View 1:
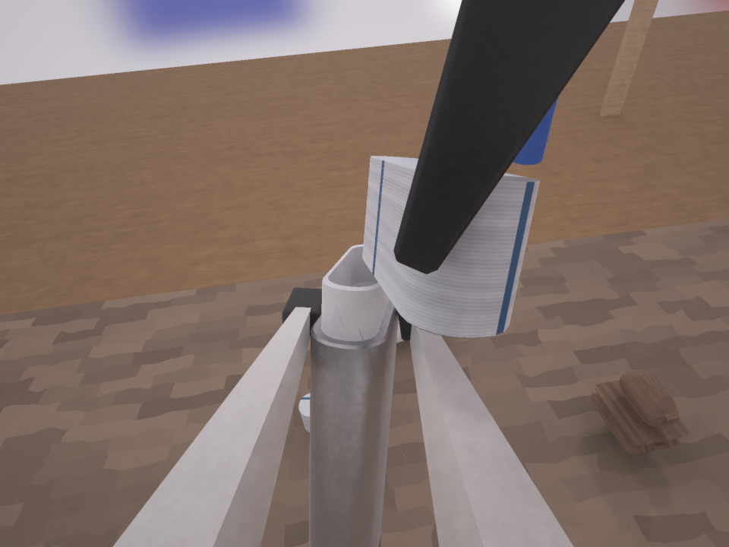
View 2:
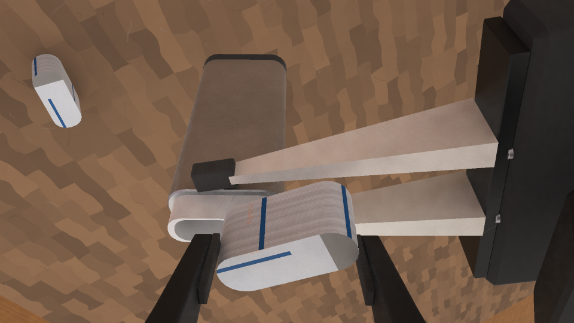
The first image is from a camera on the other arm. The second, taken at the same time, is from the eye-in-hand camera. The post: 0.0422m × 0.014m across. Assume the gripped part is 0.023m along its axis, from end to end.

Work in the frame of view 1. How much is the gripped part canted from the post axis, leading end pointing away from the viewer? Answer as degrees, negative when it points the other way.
0.2

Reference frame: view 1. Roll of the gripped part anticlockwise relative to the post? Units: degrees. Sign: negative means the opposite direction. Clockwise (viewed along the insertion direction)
22.4

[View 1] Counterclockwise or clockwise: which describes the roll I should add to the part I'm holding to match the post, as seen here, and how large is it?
Clockwise, 22.4°.

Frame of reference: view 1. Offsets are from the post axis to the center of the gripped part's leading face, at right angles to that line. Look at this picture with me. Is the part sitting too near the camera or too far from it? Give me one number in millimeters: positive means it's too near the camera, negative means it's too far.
+26.3 mm

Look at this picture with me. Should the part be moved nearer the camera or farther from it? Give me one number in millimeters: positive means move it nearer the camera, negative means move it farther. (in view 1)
-26.3 mm

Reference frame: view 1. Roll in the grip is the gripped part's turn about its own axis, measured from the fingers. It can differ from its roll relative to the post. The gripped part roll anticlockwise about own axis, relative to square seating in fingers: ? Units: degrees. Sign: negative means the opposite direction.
22.4

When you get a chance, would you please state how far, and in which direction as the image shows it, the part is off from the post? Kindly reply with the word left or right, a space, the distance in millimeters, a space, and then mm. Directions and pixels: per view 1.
right 13.9 mm

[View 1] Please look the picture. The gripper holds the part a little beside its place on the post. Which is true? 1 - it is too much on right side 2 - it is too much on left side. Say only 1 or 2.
1
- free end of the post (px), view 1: (363, 263)
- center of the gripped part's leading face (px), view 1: (422, 283)
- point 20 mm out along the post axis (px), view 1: (367, 188)
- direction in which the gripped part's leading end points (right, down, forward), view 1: [-0.08, 0.94, 0.32]
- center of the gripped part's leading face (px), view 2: (286, 211)
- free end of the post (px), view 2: (222, 230)
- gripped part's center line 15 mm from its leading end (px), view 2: (286, 243)
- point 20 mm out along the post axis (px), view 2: (216, 274)
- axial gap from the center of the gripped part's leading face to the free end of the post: 4.7 mm
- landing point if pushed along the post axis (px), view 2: (286, 201)
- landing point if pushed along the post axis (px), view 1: (420, 305)

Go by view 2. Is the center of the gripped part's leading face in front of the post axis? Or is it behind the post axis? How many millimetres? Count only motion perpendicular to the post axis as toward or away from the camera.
18.8 mm in front

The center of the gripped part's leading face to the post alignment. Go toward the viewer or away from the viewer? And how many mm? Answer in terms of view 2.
18.8 mm away

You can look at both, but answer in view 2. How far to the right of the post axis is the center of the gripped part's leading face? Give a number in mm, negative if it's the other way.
23.0
